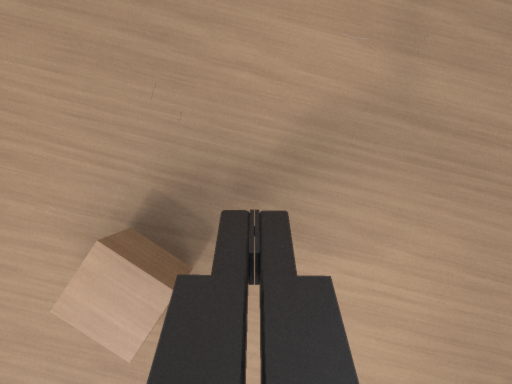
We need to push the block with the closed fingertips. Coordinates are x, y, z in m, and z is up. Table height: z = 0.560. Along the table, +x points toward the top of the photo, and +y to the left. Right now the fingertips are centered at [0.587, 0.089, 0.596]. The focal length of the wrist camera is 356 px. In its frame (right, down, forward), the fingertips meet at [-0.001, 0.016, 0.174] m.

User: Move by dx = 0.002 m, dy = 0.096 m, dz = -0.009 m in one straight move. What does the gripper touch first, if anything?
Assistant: The block
